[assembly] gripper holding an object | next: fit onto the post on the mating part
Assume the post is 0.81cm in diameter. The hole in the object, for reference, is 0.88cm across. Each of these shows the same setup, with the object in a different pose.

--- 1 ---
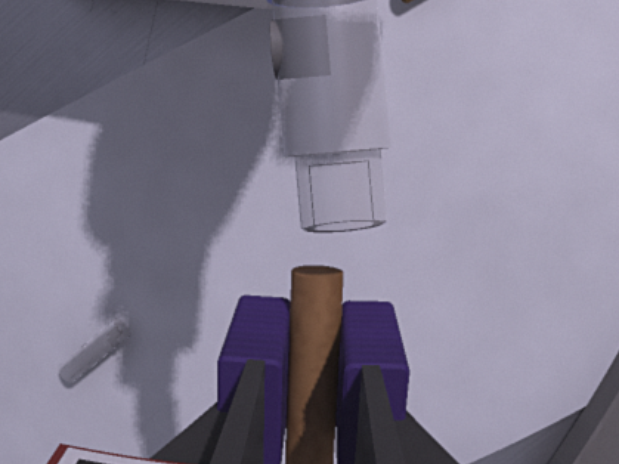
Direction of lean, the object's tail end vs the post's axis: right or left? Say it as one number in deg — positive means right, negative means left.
-8

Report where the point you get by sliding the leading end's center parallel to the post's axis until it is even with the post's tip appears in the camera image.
x=341, y=282

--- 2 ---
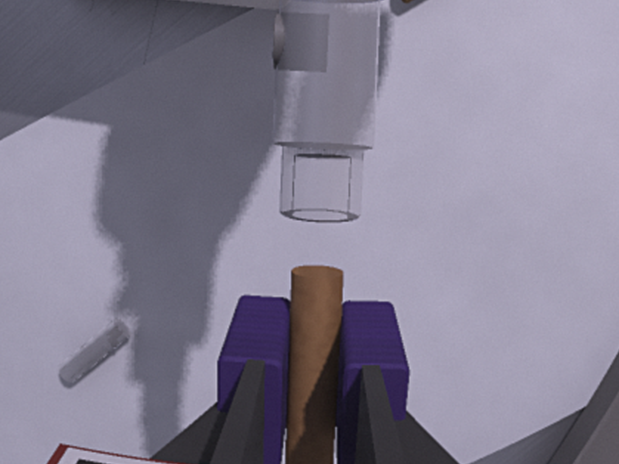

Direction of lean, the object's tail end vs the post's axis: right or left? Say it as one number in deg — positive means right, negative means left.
0

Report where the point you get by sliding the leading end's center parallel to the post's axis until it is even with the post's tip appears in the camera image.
x=317, y=271
